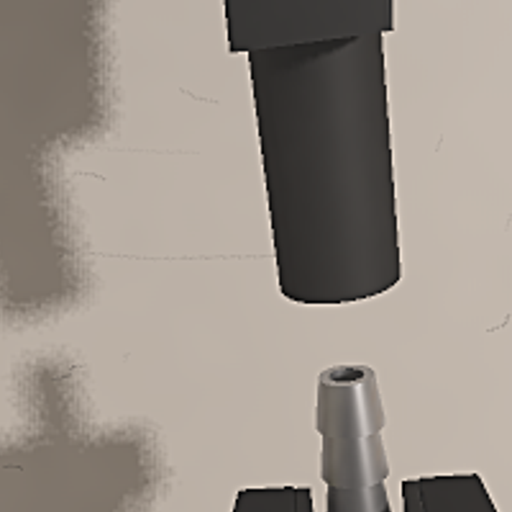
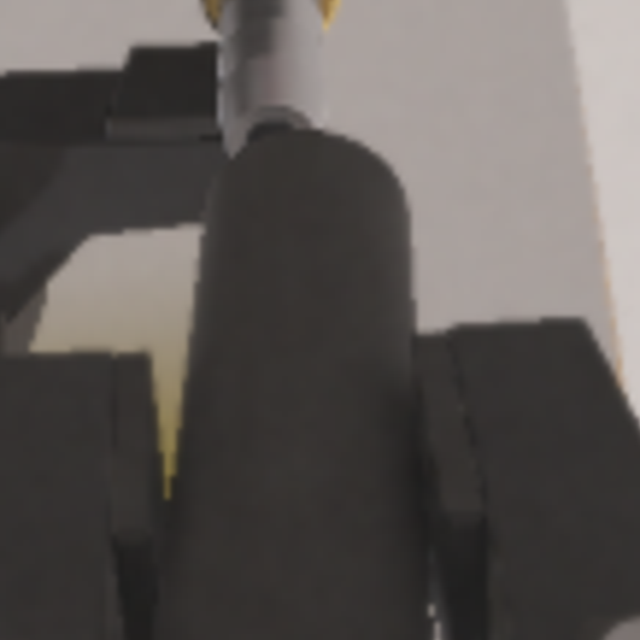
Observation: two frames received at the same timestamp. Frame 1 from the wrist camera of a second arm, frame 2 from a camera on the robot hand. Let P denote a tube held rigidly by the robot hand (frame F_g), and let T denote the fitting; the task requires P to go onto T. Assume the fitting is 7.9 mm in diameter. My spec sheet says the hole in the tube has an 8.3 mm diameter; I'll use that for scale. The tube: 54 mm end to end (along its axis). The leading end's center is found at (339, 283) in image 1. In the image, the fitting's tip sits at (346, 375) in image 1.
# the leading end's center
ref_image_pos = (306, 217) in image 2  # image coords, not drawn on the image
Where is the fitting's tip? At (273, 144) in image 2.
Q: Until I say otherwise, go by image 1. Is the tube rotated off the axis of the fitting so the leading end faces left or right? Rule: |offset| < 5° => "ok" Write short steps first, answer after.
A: Leading end at (339, 283)
20 mm back along its center line: (319, 94)
If it were straight, that would be at (323, 92)
The difference has a component of 4.5 px left
At about 10.1 px/mm, that's 4.5 / 10.1 = 0.4 mm
Its back end leans asin(0.4 / 20) = 1° that way, so its leading end points right
Answer: ok

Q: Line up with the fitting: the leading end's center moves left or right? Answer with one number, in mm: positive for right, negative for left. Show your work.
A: Leading end at (339, 283), fitting at (346, 375)
Gap along the axis ≈ 10.0 mm
Pushed straight on, it lands at (347, 368)
Its miss has a component of 1.4 px right
Scale that way ≈ 9.01 px/mm
Offset = 1.4 / 9.01 = 0.2 mm
Answer: -0.2

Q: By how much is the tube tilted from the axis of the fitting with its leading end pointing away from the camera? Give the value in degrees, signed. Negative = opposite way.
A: 2

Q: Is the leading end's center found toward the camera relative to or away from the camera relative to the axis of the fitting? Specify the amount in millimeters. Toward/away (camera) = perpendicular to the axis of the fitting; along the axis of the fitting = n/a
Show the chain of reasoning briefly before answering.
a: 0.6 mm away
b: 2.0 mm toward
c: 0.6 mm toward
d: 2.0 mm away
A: Image 1: leading end at (339, 283), fitting at (346, 375)
Image 2: leading end at (306, 217), fitting at (273, 144)
Let g be the gap along the axis, d the offset away from image 1's camera, and s the offset to the right in image 1
s ≈ 0.2 mm
In image 1 it looks 10.1 mm out along the axis: 0.93 g + 0.38 d = 10.1
In image 2 it looks 2.0 mm across the axis (right is positive): 1.0 d + 0.06 s = 2.0
Solving: g = 10.0 mm, d = 2.0 mm
Answer: d
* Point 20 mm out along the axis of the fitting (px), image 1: (331, 196)
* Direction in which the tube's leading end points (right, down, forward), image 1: [0.18, 0.89, 0.42]
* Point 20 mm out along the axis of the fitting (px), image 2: (276, 299)
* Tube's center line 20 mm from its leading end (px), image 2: (300, 388)
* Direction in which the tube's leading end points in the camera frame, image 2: [0.19, -0.45, 0.87]
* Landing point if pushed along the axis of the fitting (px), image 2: (303, 144)

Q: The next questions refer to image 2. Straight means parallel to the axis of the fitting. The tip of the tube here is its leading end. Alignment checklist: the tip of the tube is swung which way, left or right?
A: right

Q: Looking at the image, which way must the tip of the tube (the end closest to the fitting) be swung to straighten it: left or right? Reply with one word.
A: left
